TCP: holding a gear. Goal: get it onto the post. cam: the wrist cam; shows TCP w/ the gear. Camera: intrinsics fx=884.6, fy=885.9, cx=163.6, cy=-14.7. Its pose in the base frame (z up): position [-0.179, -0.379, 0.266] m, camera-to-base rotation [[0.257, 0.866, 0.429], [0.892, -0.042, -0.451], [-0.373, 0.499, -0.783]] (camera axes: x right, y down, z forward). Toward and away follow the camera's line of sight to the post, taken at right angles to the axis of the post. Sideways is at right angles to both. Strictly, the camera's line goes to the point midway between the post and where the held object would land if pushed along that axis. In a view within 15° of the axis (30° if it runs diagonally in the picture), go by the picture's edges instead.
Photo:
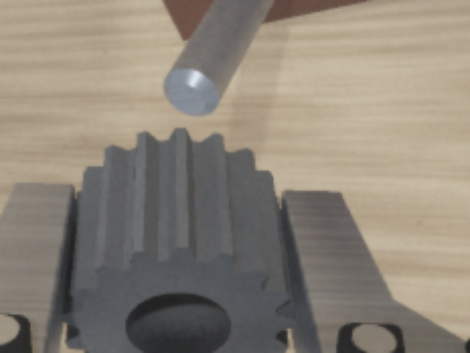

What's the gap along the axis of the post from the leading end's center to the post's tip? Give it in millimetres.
32.7 mm
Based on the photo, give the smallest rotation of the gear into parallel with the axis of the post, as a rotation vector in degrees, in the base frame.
[21, -6, 0]
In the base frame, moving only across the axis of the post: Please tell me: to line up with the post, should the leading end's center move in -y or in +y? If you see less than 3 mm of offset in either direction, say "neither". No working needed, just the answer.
-y
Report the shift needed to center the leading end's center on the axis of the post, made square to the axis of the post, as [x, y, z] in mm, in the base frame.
[5.6, -12.7, 0.0]
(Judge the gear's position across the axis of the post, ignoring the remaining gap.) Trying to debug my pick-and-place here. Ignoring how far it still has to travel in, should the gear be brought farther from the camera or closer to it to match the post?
Farther
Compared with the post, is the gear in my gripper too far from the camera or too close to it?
It's too close to the camera.
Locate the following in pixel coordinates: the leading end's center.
(176, 204)
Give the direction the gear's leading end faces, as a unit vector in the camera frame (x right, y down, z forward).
[0.00, -0.53, 0.85]
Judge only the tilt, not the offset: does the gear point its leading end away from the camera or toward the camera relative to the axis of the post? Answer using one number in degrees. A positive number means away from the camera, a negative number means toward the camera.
+8.2
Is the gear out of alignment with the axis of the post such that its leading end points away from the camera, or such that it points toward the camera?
Away
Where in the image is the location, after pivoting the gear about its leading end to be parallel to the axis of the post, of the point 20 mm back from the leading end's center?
(120, 312)
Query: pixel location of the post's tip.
(186, 99)
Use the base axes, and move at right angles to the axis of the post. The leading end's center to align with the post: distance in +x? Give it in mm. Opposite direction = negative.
+5.6
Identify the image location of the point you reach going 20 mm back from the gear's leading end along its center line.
(178, 321)
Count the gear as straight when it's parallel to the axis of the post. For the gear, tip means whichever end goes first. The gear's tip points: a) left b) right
a
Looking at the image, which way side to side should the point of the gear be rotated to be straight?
Right
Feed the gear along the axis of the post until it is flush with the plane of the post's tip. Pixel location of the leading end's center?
(244, 74)
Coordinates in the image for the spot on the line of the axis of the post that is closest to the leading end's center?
(112, 226)
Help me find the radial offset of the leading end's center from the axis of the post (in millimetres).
13.9 mm
